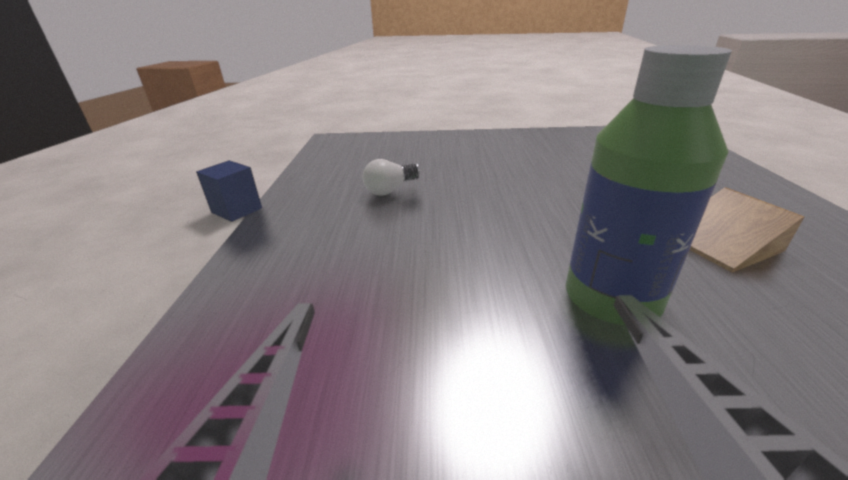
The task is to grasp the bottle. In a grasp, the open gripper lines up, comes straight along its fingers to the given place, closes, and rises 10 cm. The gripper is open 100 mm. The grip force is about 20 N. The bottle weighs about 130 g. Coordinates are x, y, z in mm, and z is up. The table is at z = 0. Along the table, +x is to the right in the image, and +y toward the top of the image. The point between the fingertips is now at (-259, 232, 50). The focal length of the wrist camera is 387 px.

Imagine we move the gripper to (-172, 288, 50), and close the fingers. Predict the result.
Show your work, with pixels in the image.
Open fingertips: (534, 219) and (757, 213)
Their height above the table: 50 mm
Way in: clear.
The fingers overlap it by 18 mm from their tips.
Width at the pads: 46 mm
Once gripped, the pads press on it about 15° from head-on.
Weight: about 130 g
Center of mass: (638, 209)
The pads can hold that.
Answer: It's held firmly, and lifts cleanly.

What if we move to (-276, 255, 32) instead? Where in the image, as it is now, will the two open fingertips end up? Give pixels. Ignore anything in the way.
(294, 304) and (539, 298)
